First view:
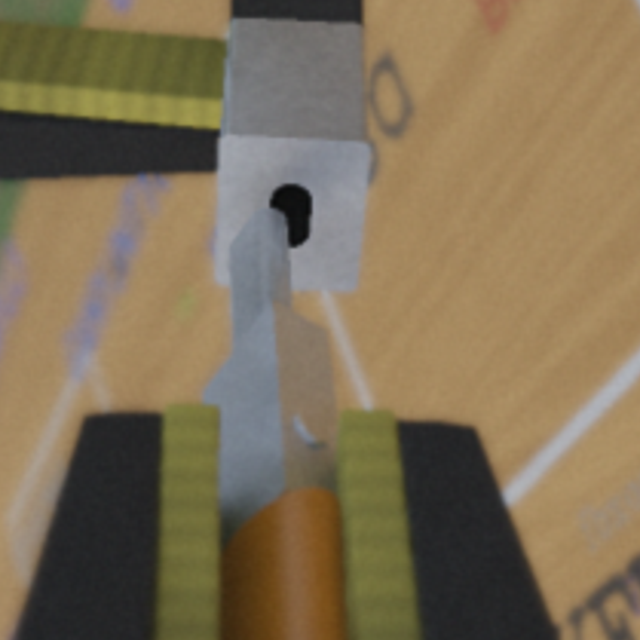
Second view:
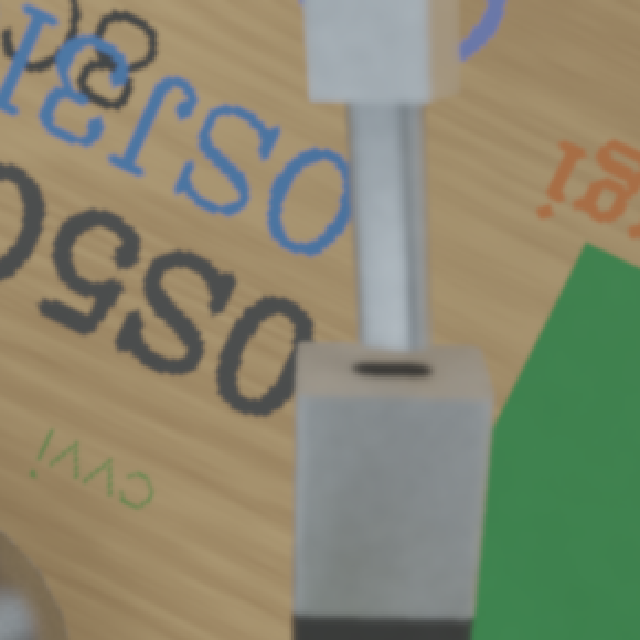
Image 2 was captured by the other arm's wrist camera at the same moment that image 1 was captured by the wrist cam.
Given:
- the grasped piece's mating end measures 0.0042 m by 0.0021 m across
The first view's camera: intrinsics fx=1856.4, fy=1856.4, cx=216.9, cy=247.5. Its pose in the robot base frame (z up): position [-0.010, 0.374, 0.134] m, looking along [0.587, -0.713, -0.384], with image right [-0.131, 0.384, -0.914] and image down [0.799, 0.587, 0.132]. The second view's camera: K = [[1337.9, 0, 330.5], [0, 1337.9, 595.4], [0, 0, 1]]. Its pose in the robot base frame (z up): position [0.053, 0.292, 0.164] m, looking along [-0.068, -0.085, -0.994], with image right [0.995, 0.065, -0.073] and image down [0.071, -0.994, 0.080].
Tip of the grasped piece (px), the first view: [257, 236]
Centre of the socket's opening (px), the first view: [290, 216]
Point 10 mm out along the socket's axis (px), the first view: [288, 324]
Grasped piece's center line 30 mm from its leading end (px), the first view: [278, 595]
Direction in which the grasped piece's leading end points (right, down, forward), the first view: [-0.01, -0.51, 0.86]
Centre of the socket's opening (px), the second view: [392, 369]
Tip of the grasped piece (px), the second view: [395, 343]
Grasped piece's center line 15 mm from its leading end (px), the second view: [382, 39]
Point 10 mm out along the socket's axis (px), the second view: [402, 185]
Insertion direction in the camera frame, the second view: [-0.03, 0.87, 0.50]
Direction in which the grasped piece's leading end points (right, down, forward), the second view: [0.06, 0.89, 0.46]
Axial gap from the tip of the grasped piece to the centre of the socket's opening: 2.2 mm
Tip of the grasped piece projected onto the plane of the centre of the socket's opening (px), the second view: [393, 381]
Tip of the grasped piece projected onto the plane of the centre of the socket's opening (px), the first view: [258, 214]
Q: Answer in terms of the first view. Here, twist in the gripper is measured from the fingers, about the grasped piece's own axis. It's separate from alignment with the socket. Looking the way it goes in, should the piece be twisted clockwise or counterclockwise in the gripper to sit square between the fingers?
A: It should be twisted counterclockwise in the gripper.
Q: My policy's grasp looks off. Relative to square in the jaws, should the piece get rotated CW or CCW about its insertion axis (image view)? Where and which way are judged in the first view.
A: CCW
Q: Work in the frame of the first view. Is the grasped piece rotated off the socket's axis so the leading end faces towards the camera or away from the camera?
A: Away
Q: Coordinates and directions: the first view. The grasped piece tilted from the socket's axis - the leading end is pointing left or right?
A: Left
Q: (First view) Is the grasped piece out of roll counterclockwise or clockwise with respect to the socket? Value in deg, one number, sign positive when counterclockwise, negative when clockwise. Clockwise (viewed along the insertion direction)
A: -30.4
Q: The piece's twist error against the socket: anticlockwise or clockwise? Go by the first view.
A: The twist error is clockwise.
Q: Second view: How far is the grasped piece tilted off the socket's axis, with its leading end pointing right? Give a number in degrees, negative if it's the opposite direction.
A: 5.4
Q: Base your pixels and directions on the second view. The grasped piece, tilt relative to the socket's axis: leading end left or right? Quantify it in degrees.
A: Right, 5.4°
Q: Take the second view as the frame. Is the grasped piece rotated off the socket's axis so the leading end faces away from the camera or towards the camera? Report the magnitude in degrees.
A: Towards, 2.5°
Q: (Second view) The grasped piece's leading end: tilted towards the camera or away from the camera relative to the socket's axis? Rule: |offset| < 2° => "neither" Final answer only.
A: Towards
